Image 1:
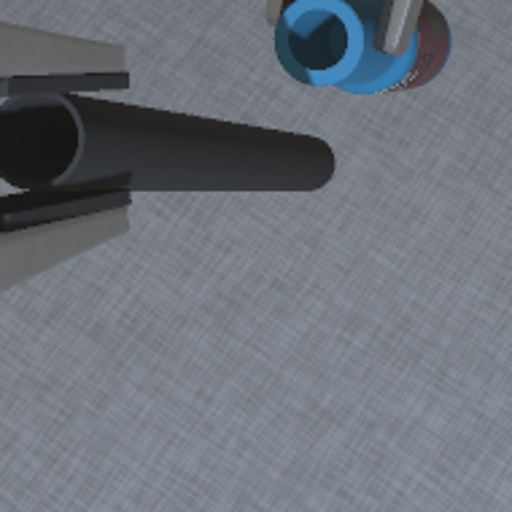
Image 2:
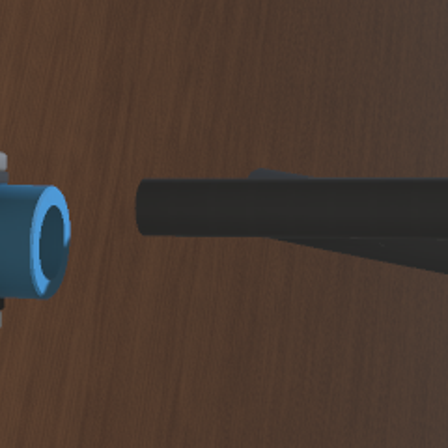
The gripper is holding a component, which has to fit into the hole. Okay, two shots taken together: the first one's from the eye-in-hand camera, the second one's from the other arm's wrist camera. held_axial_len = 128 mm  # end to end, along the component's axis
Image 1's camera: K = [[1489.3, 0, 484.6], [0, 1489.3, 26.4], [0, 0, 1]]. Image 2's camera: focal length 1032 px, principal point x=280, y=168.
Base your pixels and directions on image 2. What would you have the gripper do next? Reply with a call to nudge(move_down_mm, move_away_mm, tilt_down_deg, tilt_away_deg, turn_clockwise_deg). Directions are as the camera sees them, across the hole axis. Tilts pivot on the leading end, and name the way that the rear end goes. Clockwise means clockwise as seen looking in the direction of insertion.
nudge(6.6, -22.1, 2, 6, 0)
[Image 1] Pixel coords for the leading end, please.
x=308, y=163
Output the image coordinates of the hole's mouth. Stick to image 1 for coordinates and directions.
x=318, y=39
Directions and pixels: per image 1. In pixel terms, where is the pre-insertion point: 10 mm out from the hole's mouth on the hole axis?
x=303, y=39
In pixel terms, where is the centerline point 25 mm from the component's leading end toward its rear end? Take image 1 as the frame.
x=276, y=160
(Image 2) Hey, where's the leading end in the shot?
x=145, y=207
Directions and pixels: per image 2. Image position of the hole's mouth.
x=52, y=242
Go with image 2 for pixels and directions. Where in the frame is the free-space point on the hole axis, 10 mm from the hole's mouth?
x=114, y=245
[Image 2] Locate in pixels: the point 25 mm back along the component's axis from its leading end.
x=281, y=207
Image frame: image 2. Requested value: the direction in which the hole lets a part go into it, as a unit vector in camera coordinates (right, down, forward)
[-0.99, -0.03, 0.12]
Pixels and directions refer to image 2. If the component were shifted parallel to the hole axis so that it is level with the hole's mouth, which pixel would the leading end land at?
x=96, y=205
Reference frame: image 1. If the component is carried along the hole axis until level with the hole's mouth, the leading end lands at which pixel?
x=321, y=159
